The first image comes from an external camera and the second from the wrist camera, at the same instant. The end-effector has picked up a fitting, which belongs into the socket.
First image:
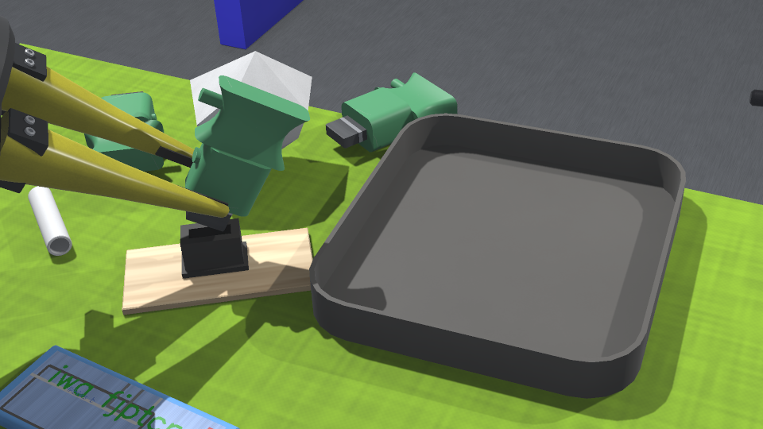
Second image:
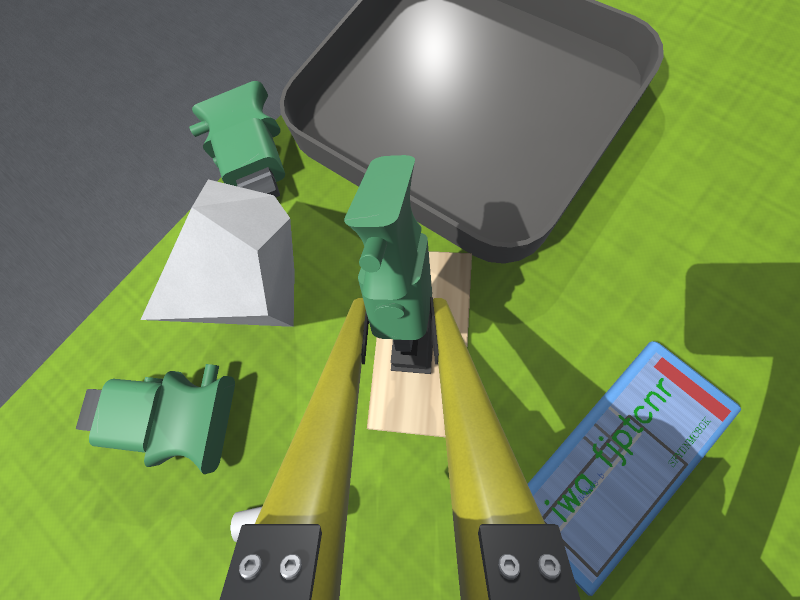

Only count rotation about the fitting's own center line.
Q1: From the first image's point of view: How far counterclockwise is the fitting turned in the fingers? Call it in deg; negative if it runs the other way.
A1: -9

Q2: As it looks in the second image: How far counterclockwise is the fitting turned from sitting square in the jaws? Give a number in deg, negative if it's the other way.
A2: -9
